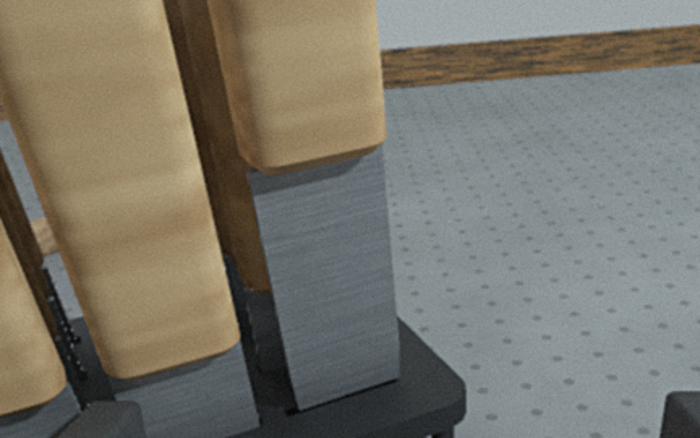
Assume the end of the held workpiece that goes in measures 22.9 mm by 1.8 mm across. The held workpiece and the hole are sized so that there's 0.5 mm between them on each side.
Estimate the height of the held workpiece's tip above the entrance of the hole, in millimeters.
0.3 mm
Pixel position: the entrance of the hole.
(340, 394)
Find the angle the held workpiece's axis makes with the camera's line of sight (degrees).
54°
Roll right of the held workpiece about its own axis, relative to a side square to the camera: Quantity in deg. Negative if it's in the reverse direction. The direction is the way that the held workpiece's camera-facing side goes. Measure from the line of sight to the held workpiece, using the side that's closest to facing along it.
17
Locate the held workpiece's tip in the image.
(349, 391)
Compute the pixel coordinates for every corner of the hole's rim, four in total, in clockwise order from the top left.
(282, 408), (390, 374), (395, 380), (287, 415)
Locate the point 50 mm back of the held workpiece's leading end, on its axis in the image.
(312, 139)
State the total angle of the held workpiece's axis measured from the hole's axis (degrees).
1°
